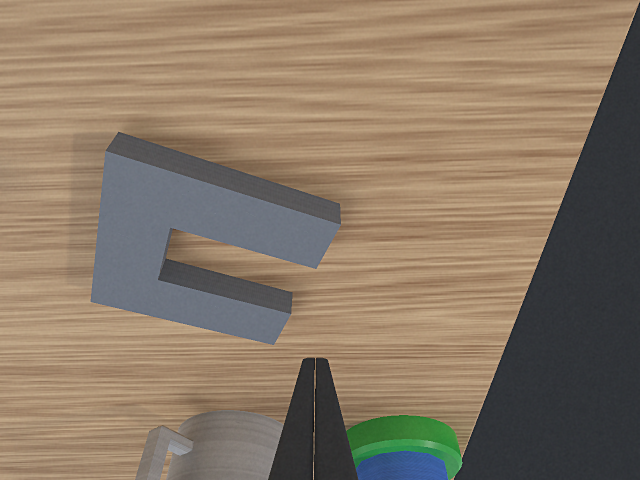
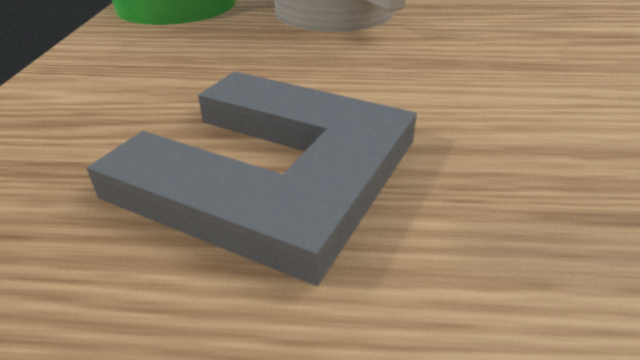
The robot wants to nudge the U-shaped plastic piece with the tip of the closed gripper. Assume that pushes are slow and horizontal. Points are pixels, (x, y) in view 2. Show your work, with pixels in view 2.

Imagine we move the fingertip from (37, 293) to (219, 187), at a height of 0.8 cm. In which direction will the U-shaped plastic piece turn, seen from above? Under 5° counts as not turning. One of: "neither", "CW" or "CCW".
Center of mass: (276, 156)
The line of the push goes through the center of mass.
That leaves almost no lever to turn it.
Answer: neither
